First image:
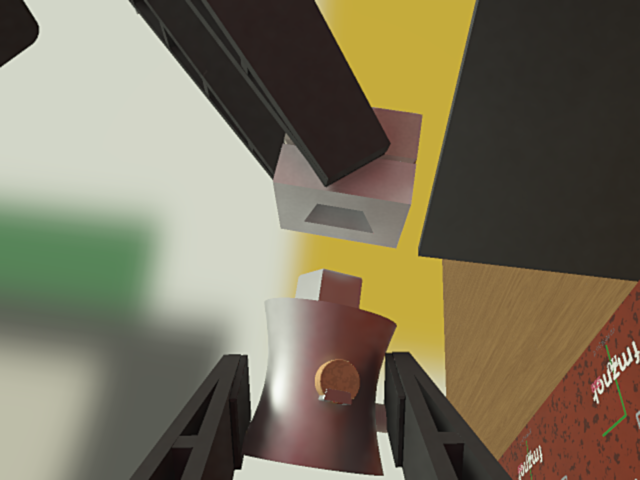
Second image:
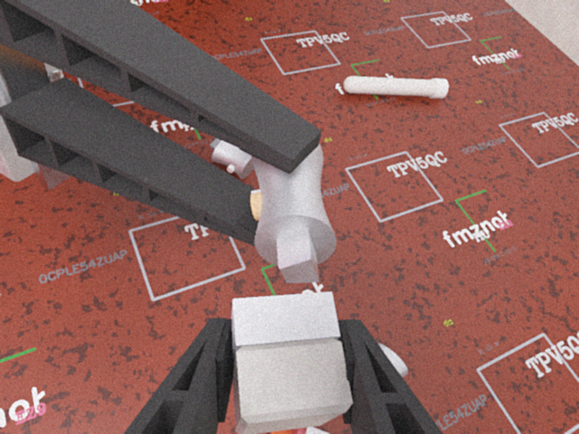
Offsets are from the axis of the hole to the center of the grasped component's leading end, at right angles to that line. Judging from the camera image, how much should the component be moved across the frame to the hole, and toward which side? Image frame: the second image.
7.1 mm toward the left

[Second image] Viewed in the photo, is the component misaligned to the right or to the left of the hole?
Right

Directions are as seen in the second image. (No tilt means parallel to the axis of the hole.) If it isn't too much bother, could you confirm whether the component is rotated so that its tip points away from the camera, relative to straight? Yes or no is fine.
No

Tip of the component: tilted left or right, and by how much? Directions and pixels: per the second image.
Left by 3°

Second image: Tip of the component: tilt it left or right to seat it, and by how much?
Right by 3°

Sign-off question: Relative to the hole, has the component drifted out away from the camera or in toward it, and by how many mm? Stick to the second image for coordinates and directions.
Out away from the camera, 2.9 mm

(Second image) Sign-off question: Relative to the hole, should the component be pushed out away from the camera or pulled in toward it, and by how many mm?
In toward the camera, 2.9 mm
